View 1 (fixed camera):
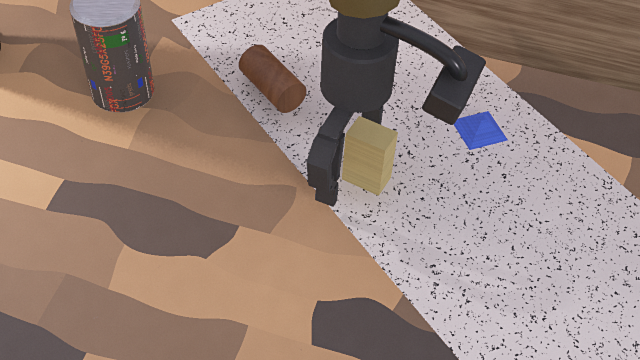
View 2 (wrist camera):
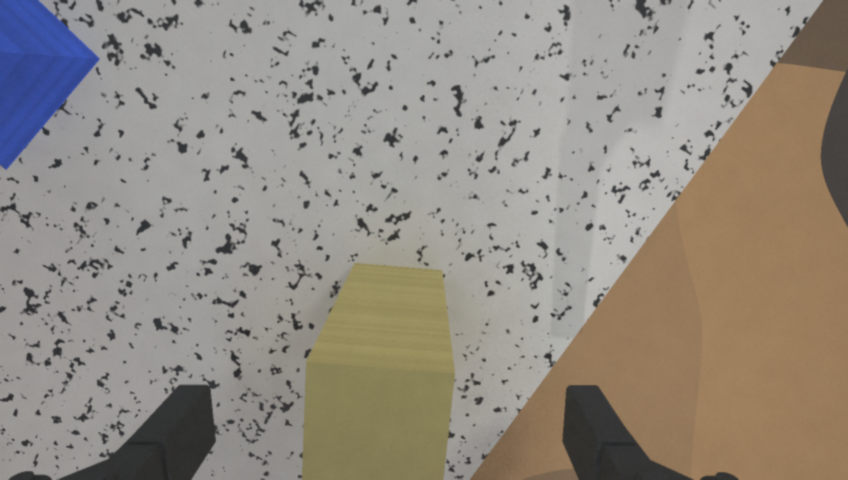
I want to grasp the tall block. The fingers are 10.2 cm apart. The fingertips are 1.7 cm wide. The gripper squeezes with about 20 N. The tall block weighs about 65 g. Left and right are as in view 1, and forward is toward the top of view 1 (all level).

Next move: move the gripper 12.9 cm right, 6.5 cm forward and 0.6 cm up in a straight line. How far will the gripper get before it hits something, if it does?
About 4.6 cm
